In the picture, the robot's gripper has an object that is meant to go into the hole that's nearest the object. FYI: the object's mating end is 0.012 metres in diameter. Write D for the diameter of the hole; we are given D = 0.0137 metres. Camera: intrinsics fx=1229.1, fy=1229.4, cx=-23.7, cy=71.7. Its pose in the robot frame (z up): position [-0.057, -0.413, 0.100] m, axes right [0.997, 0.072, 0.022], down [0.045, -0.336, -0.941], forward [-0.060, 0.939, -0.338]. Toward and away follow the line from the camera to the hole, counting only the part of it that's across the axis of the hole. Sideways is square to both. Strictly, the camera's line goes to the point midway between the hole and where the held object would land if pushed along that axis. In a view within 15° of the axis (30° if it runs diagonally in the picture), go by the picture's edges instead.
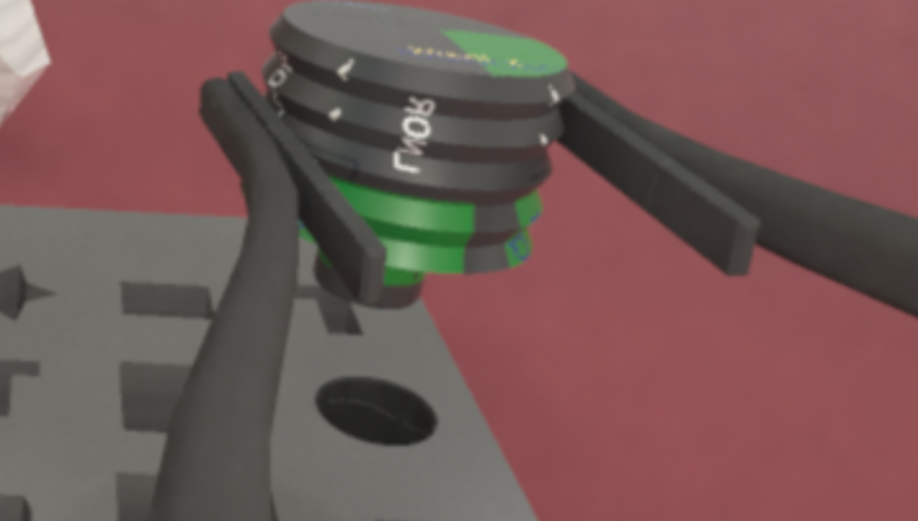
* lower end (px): [365, 285]
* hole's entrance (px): [375, 409]
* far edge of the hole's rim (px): [379, 380]
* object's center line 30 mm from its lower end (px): [420, 34]
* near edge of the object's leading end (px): [361, 305]
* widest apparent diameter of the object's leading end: 105 px
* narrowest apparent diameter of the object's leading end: 39 px
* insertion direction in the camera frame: [-0.02, 0.94, 0.34]
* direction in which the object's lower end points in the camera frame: [-0.11, 0.95, 0.29]
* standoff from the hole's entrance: 19.1 mm
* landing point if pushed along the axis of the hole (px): [344, 425]
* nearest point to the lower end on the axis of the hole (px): [396, 272]
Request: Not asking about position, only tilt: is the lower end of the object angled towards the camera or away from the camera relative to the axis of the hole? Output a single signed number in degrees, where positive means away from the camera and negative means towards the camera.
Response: -5
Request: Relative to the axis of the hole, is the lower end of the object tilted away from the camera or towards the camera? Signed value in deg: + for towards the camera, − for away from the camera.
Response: 5
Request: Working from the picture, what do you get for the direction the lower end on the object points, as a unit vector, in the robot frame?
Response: [-0.08, -0.06, -0.99]
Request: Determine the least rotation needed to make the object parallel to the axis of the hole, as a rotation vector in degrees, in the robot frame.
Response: [3, -5, 0]
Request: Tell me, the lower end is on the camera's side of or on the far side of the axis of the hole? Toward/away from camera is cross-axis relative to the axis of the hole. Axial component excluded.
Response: camera's side
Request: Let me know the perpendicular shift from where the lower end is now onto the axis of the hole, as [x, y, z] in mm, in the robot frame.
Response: [4.5, 3.7, 0.0]
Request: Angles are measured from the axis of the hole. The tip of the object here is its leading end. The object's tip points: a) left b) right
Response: a
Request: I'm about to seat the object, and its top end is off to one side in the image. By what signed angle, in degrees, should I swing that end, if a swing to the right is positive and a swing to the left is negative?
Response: -4°
